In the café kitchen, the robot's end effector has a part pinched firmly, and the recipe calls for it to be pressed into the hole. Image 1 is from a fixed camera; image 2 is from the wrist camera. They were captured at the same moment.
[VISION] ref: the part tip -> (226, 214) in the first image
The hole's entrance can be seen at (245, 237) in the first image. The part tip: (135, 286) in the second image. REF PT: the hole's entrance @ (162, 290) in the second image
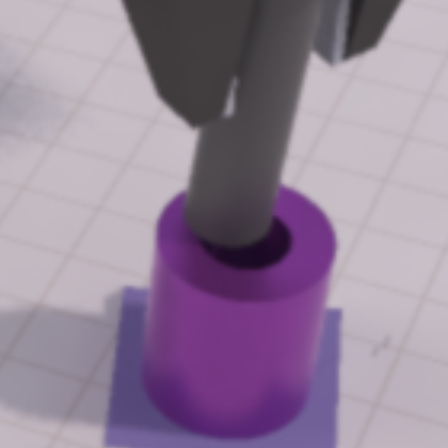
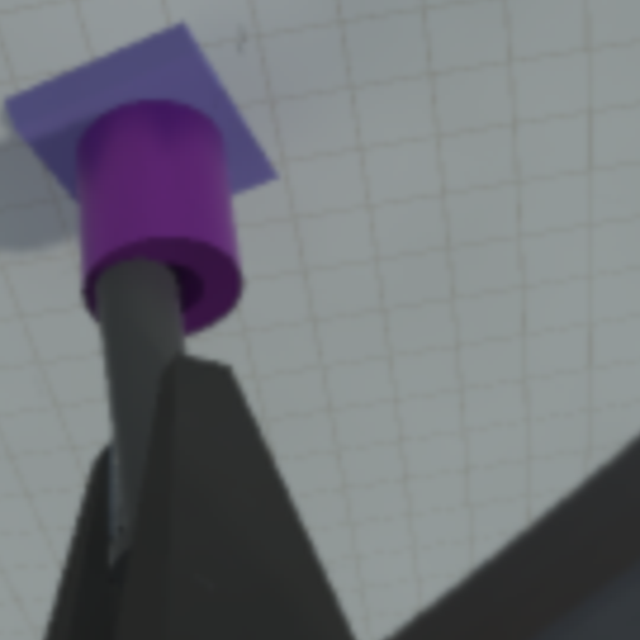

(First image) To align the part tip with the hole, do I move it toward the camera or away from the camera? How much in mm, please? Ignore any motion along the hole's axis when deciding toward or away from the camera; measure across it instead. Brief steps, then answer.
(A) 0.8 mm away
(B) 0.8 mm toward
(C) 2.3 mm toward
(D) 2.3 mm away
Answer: The first image: tip at (226, 214), hole at (245, 237)
The second image: tip at (135, 286), hole at (162, 290)
Let g be the gap along the axis, d the offset away from the first image's camera, and s the offset to the right in the first image
s ≈ -1.9 mm
In the first image it looks 1.9 mm out along the axis: 0.71 g + 0.71 d = 1.9
In the second image it looks -0.6 mm out along the axis: 0.77 g - 0.59 d - 0.23 s = -0.6
Solving: g = 0.4 mm, d = 2.3 mm
Answer: C
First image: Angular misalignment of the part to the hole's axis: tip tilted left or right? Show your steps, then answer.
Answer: Tip at (226, 214)
20 mm back along its center line: (262, 49)
If it were straight, that would be at (249, 49)
The difference has a component of 13.1 px right
At about 12.05 px/mm, that's 13.1 / 12.05 = 1.1 mm
Its tail end leans asin(1.1 / 20) = 3° that way, so its tip points left
Answer: Left
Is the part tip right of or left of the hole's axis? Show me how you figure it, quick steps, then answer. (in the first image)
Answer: Tip at (226, 214), hole at (245, 237)
Gap along the axis ≈ 0.4 mm
Pushed straight in, it lands at (226, 217)
Its miss has a component of 21.7 px left
Scale that way ≈ 11.27 px/mm
Offset = 21.7 / 11.27 = 1.9 mm
Answer: Left
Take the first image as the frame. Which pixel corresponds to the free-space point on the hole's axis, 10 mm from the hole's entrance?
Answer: (257, 158)
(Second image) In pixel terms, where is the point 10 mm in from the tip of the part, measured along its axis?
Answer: (146, 365)
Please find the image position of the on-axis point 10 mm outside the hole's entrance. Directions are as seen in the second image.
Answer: (170, 371)
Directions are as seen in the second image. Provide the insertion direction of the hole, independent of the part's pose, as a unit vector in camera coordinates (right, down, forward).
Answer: [-0.04, -0.76, 0.65]
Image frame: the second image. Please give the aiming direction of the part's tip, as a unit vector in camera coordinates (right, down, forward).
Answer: [-0.09, -0.74, 0.67]
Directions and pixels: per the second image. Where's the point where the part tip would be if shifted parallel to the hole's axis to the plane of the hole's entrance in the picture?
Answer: (135, 283)
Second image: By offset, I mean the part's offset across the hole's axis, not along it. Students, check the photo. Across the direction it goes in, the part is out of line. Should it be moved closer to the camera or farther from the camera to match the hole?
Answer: Farther
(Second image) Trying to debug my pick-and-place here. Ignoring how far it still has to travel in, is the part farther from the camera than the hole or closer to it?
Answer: Closer
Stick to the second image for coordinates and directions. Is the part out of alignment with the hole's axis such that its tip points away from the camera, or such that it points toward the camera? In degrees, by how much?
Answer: Away, 2°
